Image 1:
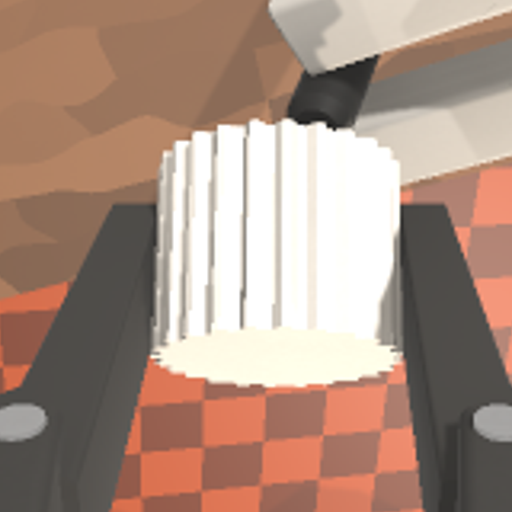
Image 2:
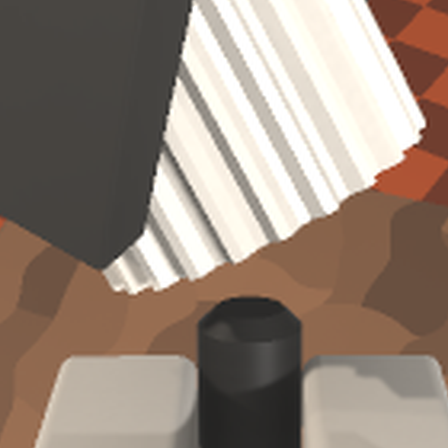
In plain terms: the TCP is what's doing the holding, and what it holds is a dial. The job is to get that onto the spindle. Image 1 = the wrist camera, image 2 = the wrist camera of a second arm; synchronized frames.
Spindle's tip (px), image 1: (316, 127)
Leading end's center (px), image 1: (279, 170)
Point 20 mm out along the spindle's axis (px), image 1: (270, 241)
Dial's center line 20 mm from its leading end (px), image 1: (277, 331)
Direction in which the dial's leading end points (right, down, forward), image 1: [0.00, -0.95, 0.32]
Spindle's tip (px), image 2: (249, 307)
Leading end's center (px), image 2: (265, 197)
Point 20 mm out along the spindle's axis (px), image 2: (249, 62)
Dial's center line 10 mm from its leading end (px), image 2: (206, 89)
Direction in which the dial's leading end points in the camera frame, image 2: [0.46, 0.83, 0.32]
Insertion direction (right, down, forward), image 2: [0.00, 0.93, 0.35]
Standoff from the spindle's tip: 8.7 mm
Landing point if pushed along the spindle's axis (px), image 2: (264, 299)
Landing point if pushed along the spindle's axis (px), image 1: (298, 123)
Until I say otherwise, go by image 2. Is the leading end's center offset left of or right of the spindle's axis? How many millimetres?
Right, 1.2 mm
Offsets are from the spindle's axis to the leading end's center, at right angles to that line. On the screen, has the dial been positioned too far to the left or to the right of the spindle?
It has been positioned too far to the right.
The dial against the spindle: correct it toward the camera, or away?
toward the camera
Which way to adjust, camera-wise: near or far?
Near.
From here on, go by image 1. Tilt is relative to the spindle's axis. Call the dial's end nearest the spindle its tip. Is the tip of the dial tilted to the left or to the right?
The tip is tilted to the left.
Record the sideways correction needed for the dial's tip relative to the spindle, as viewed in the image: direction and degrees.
Right, 20°
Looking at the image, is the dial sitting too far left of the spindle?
Yes
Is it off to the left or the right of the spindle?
left
